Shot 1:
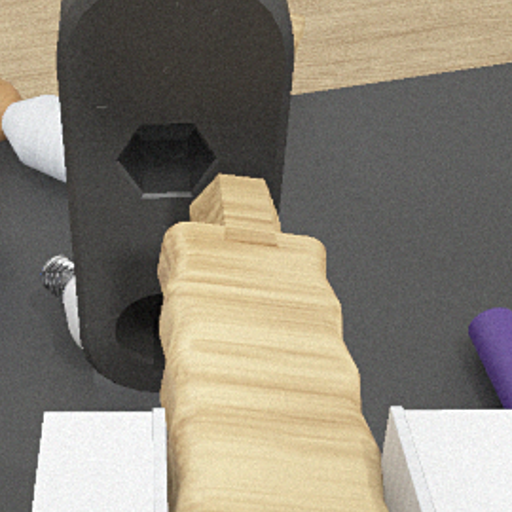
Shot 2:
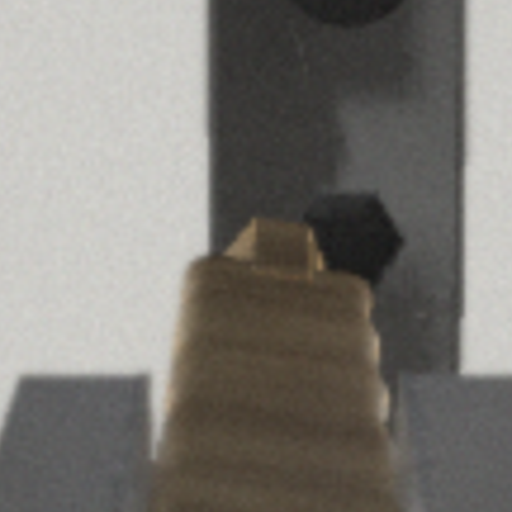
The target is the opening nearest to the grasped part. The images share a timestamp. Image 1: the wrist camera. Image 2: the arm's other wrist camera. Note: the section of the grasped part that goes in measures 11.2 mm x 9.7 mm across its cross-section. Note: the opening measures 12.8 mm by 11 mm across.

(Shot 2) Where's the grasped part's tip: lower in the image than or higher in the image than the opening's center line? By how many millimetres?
Lower, 0.6 mm

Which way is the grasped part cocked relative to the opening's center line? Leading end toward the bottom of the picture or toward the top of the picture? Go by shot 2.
Up

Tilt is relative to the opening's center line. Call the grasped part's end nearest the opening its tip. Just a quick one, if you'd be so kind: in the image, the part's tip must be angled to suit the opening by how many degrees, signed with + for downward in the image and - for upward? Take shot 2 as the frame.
+10.2°

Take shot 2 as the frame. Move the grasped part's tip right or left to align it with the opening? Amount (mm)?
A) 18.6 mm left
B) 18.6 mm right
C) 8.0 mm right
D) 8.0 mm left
C

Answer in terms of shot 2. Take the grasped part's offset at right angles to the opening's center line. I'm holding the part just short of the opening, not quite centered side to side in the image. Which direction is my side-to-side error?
Leftward.

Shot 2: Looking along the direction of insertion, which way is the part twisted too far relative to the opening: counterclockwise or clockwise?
clockwise
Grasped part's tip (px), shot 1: (233, 209)
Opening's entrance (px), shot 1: (166, 161)
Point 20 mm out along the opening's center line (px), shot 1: (170, 264)
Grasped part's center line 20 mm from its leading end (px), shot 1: (246, 300)
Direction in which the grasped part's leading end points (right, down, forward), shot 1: [0.00, -0.59, 0.81]
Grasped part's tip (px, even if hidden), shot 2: (274, 262)
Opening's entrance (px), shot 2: (346, 240)
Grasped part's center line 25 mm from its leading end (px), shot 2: (274, 359)
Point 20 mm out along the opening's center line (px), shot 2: (354, 273)
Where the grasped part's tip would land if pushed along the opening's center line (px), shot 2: (275, 245)
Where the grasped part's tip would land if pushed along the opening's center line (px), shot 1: (228, 157)
